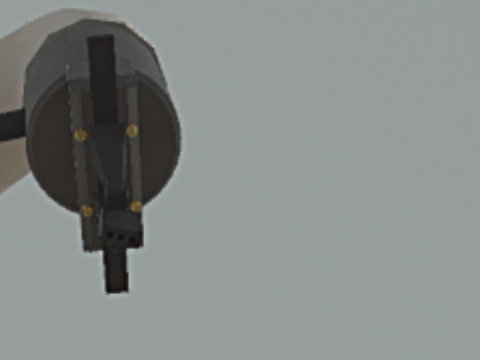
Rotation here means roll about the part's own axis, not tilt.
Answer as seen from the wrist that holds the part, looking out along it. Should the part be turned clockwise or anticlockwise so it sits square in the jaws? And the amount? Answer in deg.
17° clockwise
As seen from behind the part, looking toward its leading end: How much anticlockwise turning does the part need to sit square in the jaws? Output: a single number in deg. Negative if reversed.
-17
